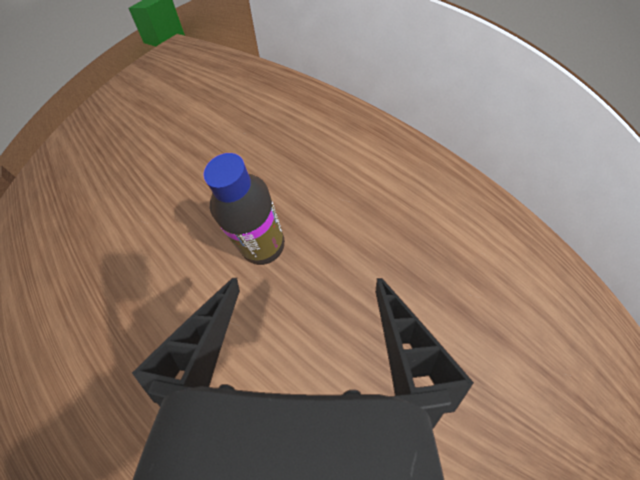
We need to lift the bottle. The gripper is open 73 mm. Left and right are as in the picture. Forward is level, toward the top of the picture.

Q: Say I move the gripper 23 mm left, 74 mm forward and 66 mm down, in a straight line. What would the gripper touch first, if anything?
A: The bottle
